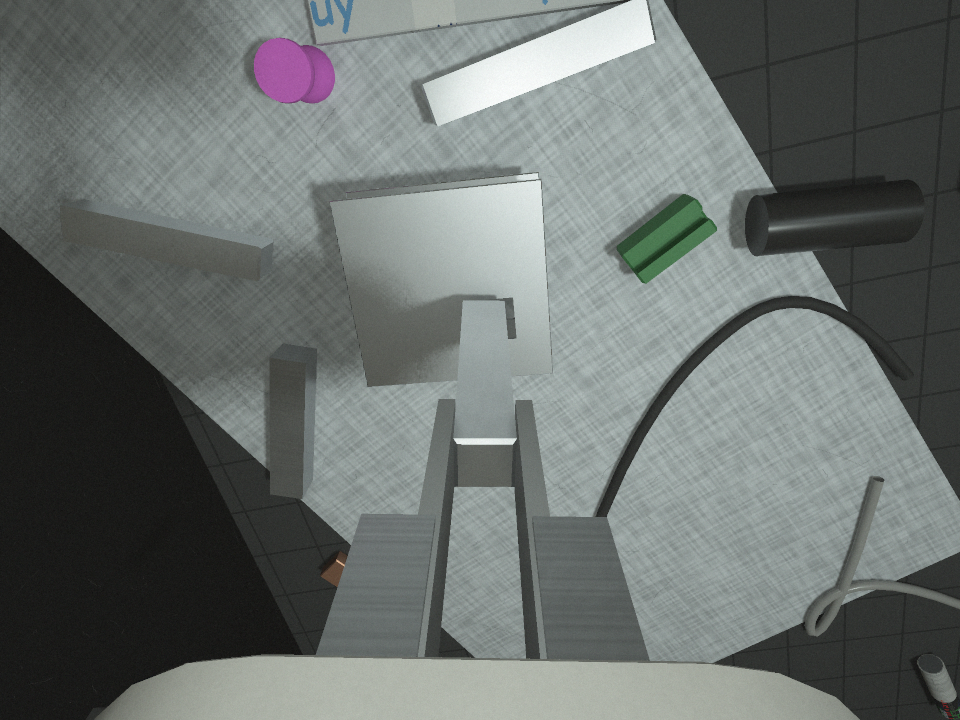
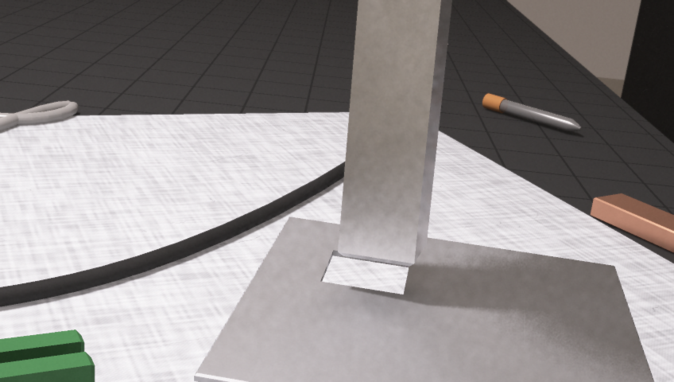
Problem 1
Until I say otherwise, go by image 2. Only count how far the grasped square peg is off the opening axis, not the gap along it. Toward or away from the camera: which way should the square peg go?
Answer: Away from the camera
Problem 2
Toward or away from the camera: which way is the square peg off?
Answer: Toward the camera
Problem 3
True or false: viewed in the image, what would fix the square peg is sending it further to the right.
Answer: False
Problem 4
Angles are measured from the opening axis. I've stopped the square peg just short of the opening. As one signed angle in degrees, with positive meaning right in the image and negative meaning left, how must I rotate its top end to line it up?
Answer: 2°
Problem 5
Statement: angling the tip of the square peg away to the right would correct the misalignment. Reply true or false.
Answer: false
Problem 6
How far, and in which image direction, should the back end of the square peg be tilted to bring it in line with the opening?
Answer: 2° to the right
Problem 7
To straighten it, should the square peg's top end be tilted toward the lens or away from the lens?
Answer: Toward the lens, 6 degrees.
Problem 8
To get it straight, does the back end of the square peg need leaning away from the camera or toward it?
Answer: Toward the camera
